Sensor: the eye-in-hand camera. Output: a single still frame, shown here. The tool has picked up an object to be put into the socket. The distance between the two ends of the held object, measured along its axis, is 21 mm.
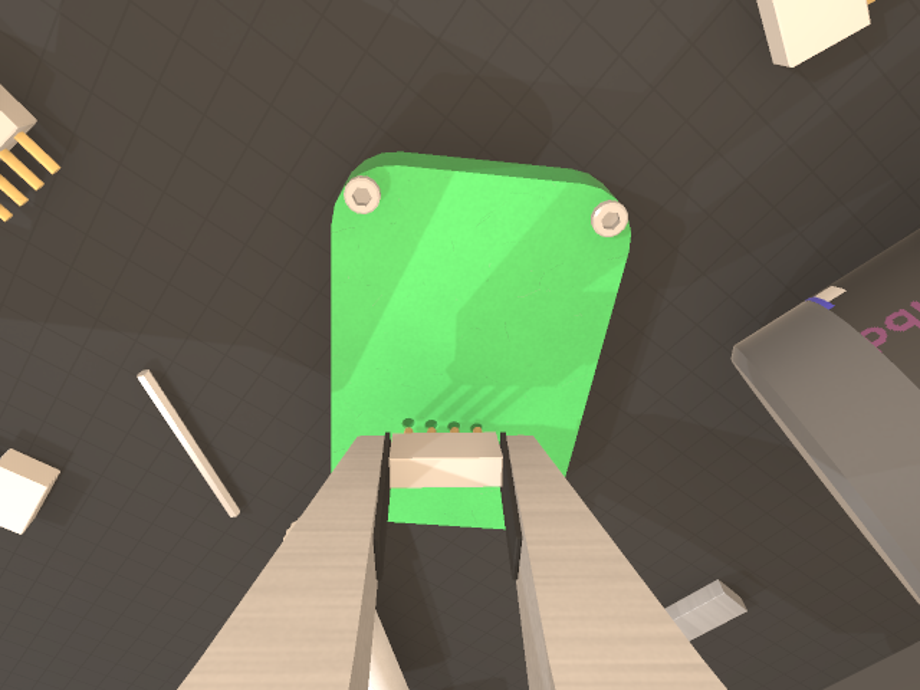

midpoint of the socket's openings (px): (443, 426)
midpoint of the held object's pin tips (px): (443, 431)
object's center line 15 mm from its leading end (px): (445, 460)
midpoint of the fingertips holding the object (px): (445, 451)
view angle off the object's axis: 22 degrees
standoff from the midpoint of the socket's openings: 1.9 mm
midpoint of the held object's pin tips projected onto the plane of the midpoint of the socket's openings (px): (443, 426)
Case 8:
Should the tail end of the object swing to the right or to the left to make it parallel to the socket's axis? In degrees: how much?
left, 1 degree
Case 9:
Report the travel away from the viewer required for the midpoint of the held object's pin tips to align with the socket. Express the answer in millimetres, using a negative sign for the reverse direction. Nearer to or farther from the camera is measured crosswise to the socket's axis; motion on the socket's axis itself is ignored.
0.0
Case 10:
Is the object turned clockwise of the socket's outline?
No.
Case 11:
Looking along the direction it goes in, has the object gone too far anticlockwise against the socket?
Yes
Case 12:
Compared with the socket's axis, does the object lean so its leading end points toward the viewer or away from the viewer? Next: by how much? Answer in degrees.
away, 16 degrees
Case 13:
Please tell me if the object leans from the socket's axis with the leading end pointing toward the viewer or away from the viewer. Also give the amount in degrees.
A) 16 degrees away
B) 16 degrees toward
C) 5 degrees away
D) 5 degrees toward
A
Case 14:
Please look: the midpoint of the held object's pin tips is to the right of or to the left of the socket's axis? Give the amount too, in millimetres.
0.0 mm
